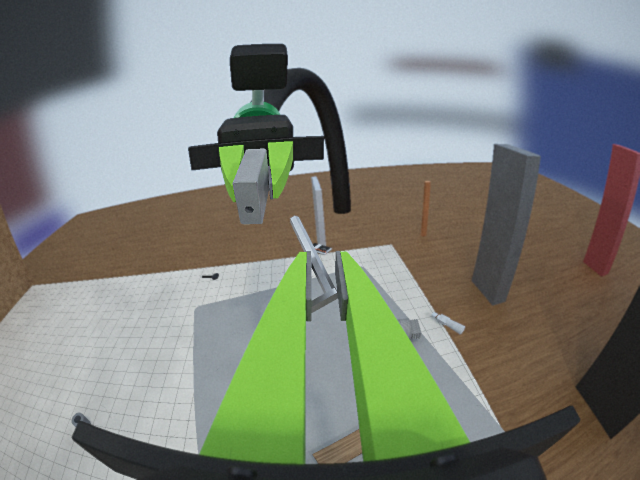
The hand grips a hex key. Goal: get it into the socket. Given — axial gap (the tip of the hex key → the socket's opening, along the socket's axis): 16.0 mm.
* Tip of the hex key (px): (294, 219)
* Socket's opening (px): (249, 209)
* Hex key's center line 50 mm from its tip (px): (331, 295)
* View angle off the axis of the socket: 40°
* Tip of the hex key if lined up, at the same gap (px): (244, 228)
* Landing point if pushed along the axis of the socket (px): (295, 200)

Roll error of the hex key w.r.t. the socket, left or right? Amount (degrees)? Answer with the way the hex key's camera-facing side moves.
Can't tell exactly from this view: probably between 43° left and 9° left. I'd look again from closer, or from another side.

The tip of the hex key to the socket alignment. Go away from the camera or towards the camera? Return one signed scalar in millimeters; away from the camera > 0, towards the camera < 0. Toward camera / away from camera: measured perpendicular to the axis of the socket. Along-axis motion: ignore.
11.9

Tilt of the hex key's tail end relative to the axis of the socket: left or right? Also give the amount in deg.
Right, 20°

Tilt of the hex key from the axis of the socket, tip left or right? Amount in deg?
Left, 20°
